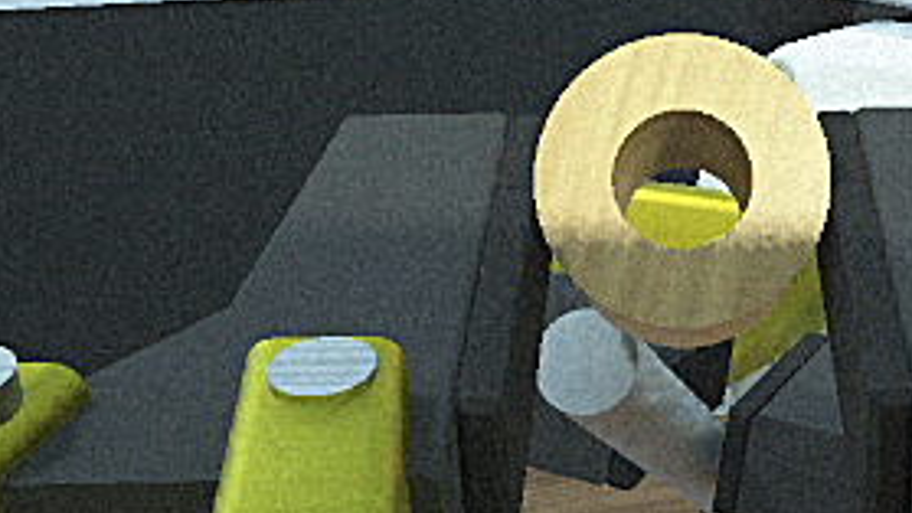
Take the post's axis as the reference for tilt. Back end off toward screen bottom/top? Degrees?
Toward screen bottom, 9.6°
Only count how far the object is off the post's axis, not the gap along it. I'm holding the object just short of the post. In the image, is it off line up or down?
up
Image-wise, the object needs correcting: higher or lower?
Lower
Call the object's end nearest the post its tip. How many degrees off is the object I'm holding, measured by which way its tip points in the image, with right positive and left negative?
-10.8°
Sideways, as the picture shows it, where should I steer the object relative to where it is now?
Further left
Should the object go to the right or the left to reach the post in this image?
The left
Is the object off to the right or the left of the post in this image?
The right
